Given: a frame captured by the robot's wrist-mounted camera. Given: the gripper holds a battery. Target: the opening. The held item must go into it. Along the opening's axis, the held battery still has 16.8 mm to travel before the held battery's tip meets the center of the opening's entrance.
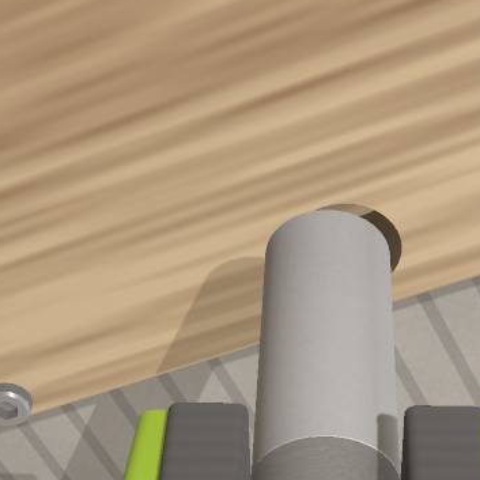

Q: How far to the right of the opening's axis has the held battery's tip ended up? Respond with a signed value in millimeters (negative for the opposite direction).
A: -2.1
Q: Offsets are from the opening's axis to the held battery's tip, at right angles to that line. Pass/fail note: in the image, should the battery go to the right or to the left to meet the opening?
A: To the right
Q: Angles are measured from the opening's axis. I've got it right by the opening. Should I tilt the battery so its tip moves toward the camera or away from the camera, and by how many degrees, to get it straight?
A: Tip away from the camera, 3°
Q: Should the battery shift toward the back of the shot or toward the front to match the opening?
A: Toward the back
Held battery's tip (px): (327, 254)
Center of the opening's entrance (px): (344, 249)
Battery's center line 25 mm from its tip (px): (326, 424)
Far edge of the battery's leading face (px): (327, 299)
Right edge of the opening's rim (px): (401, 249)
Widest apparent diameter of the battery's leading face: 124 px
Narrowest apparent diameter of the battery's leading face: 91 px
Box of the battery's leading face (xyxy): [265, 207, 389, 299]
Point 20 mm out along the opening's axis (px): (345, 355)
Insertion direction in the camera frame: [0.02, -0.58, 0.82]
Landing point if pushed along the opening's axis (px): (328, 169)
